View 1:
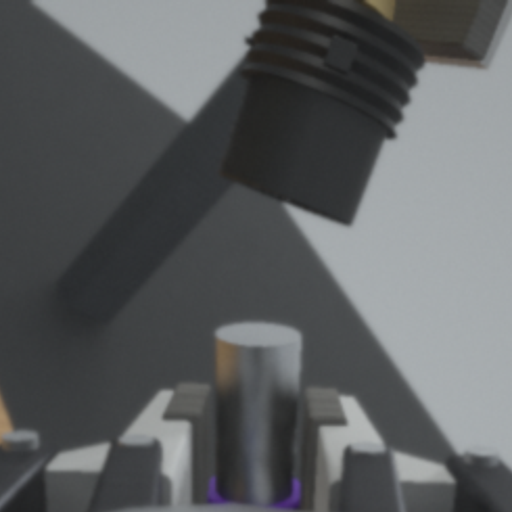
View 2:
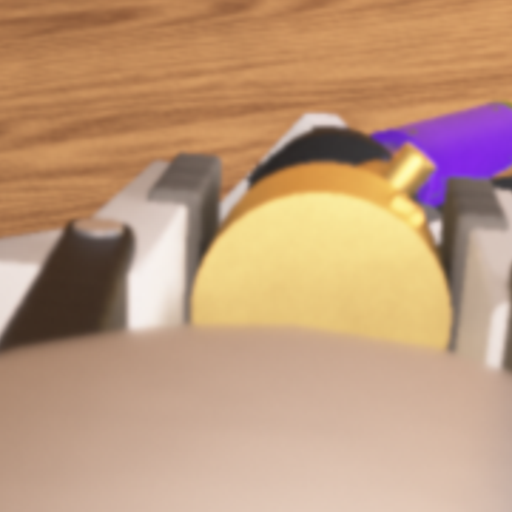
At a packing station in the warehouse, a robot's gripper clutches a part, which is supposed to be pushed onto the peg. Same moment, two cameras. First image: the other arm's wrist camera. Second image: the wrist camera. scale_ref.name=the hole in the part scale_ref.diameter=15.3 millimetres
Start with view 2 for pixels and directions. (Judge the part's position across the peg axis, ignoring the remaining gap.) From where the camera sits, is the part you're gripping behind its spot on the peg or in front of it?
In front

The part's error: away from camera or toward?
Toward the camera.

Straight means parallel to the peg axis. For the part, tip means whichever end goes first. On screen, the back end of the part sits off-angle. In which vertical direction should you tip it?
Up

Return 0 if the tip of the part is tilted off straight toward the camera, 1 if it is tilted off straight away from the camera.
1

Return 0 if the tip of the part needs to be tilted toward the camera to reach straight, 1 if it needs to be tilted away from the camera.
0
